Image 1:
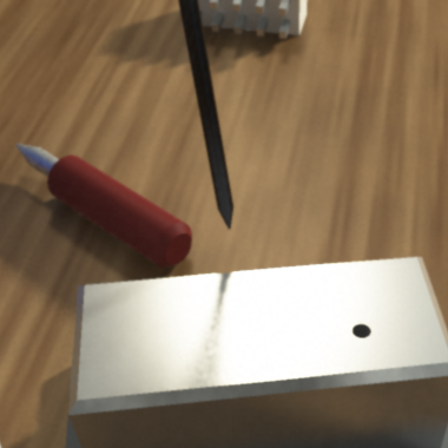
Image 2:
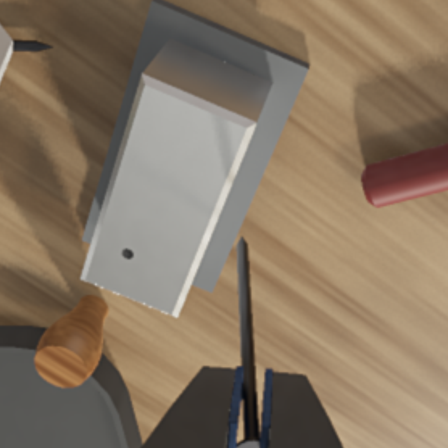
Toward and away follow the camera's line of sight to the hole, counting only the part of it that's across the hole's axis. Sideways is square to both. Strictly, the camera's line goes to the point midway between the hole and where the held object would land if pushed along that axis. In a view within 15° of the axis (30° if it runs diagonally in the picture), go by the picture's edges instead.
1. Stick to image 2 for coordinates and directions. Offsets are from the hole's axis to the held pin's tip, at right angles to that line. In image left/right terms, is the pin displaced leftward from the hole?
No

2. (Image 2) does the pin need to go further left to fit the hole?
yes

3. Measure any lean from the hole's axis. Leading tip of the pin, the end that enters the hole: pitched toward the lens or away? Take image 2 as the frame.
Away

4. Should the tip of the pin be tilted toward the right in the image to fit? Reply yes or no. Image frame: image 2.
yes

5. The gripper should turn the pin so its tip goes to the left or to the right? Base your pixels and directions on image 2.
So the tip goes to the right.

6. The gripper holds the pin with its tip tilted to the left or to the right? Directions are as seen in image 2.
The tip is tilted to the left.

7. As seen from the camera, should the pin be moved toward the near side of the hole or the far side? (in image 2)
far

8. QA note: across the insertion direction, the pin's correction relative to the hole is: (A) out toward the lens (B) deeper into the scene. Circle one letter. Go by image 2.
B
